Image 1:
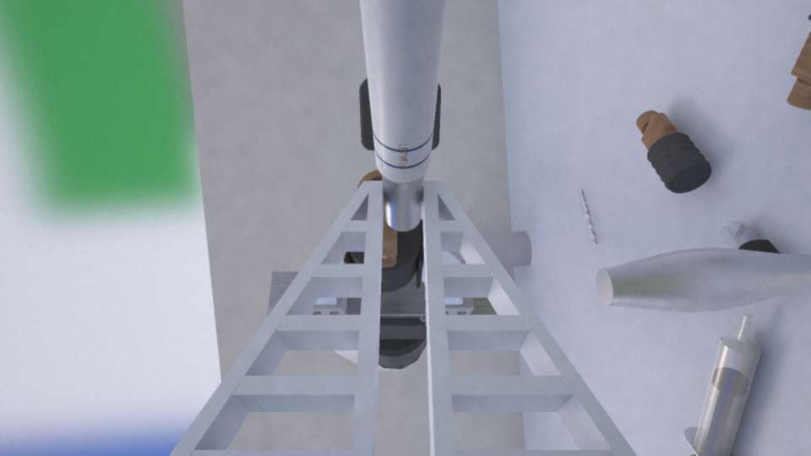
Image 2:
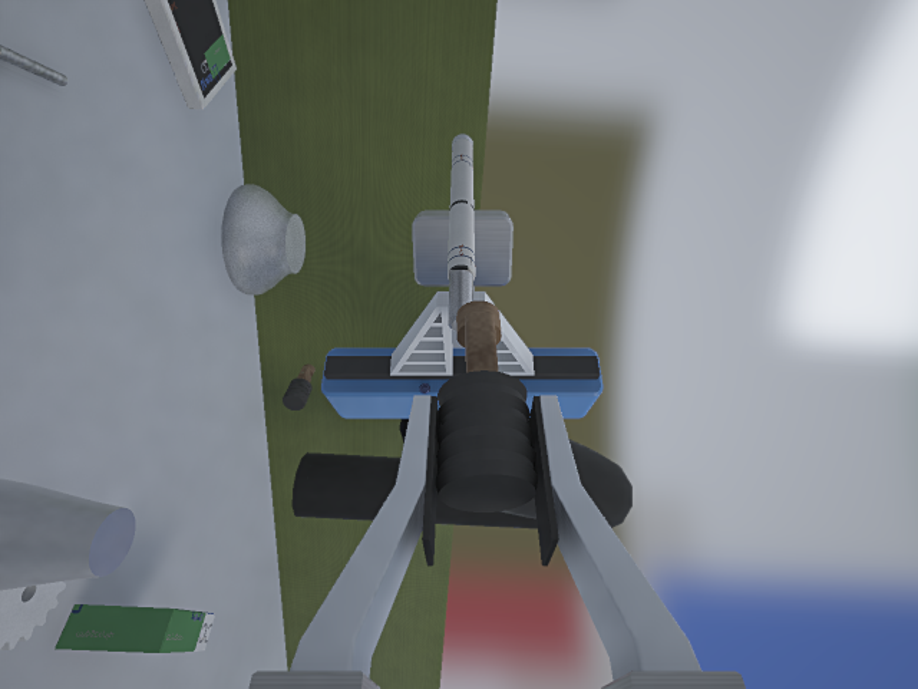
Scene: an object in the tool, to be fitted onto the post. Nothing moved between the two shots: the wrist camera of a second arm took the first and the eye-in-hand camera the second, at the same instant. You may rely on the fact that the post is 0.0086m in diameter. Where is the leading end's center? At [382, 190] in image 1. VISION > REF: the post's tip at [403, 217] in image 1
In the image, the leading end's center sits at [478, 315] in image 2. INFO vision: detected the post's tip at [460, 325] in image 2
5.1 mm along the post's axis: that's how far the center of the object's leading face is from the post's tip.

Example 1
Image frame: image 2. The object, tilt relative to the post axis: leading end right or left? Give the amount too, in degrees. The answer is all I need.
Left, 1°
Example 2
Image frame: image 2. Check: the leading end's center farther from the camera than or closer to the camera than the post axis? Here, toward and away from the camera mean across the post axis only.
Closer
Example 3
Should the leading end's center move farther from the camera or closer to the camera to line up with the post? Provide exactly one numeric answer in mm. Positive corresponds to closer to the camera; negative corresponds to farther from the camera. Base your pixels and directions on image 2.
-10
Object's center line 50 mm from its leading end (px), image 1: [385, 258]
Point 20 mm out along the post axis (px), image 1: [403, 248]
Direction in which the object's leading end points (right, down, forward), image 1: [0.02, -0.42, -0.91]
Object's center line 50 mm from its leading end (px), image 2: [486, 469]
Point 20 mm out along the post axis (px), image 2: [460, 374]
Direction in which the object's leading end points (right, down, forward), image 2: [-0.02, -0.75, 0.66]
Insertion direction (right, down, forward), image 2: [0.00, -0.75, 0.66]
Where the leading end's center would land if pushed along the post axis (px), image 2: [477, 303]
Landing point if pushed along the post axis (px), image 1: [381, 180]
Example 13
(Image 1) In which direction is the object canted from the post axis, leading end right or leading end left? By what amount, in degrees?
Right, 1°
